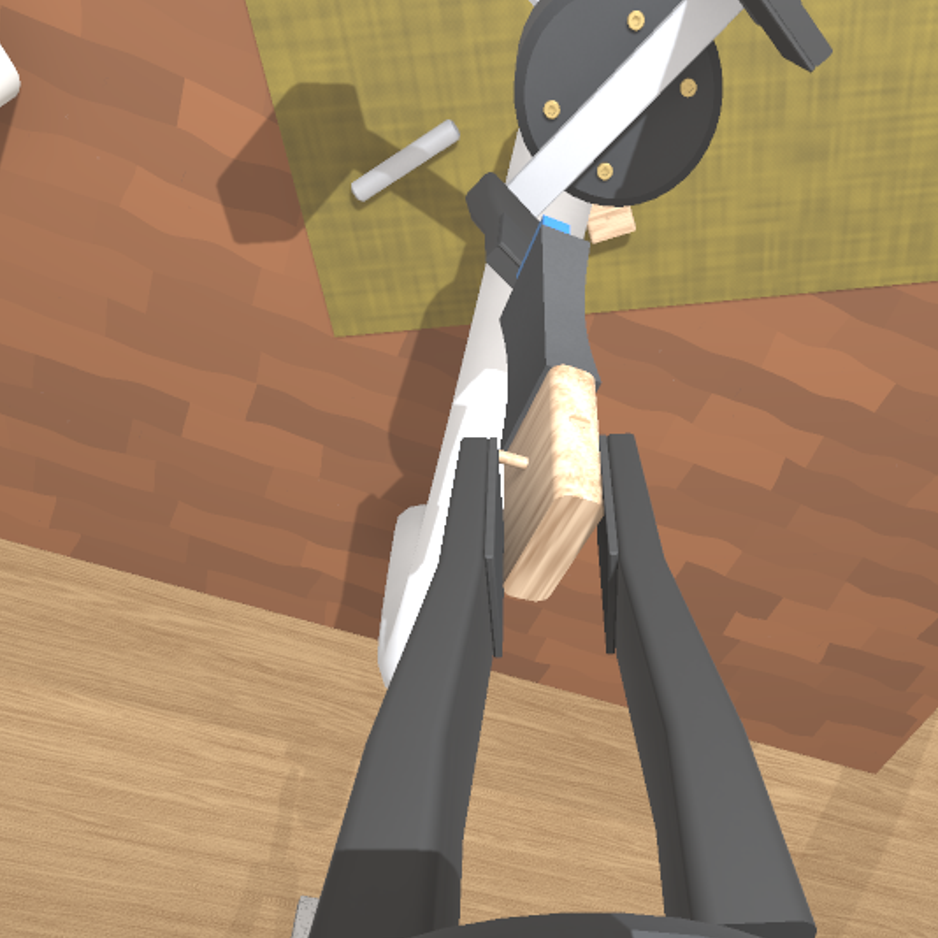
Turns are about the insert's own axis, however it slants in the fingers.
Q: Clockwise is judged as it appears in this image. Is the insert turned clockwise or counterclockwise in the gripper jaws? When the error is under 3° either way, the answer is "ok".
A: Clockwise
